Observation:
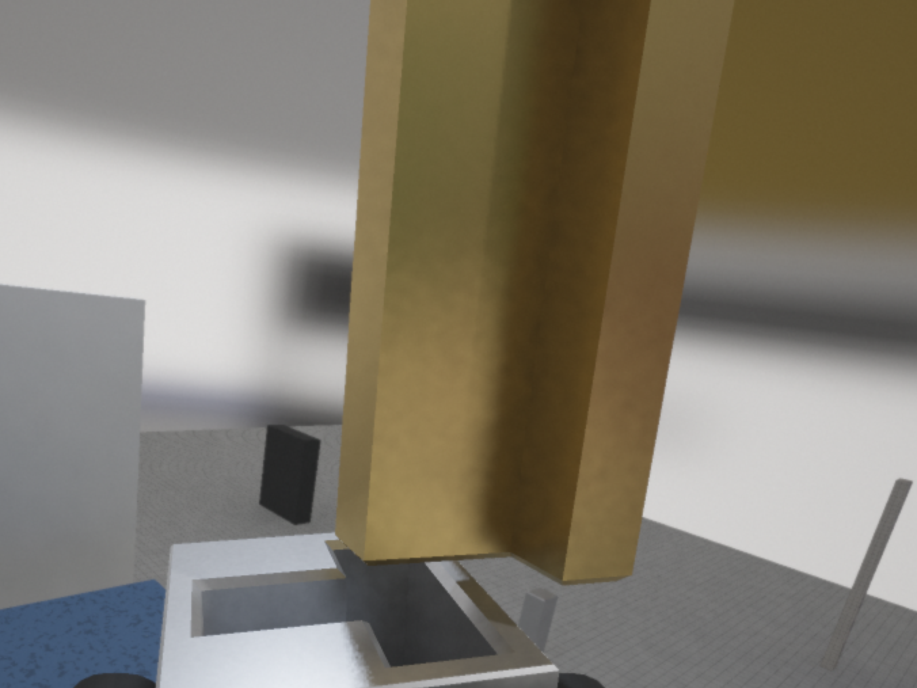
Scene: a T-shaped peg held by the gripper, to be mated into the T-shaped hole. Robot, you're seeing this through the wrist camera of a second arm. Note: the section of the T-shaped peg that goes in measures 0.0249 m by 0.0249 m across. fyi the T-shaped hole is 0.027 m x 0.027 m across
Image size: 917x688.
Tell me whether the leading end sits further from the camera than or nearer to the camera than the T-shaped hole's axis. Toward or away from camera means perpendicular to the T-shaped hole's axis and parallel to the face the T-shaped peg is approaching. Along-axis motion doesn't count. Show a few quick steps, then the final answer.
Leading end at (454, 549), T-shaped hole at (329, 593)
Gap along the axis ≈ 4.3 mm
Pushed straight in, it lands at (452, 585)
Its miss has a component of 14.8 px further from the camera
Scale that way ≈ 4.21 px/mm
Offset = 14.8 / 4.21 = 3.5 mm
Final answer: Further
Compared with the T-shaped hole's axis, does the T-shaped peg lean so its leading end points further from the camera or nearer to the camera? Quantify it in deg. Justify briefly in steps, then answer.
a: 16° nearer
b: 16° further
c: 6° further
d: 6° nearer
Leading end at (454, 549)
50 mm back along its center line: (512, 29)
If it were straight, that would be at (493, 4)
The difference has a component of 23.3 px further from the camera
At about 4.83 px/mm, that's 23.3 / 4.83 = 4.8 mm
Its back end leans asin(4.8 / 50) = 6° that way, so its leading end points nearer to the camera
Final answer: d
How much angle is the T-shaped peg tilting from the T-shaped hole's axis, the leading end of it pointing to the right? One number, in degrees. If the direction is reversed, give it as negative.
-3
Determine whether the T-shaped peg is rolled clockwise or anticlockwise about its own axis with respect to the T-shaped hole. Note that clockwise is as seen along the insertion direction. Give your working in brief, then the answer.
Across its leading end, its midline runs from (356, 555) to (542, 544)
Matched to the T-shaped hole, that would run from (351, 550) to (549, 549)
So it's rolled about 8° anticlockwise
Final answer: Anticlockwise
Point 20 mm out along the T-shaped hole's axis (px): (329, 410)
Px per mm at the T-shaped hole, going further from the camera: 4.5
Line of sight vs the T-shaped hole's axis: 62°
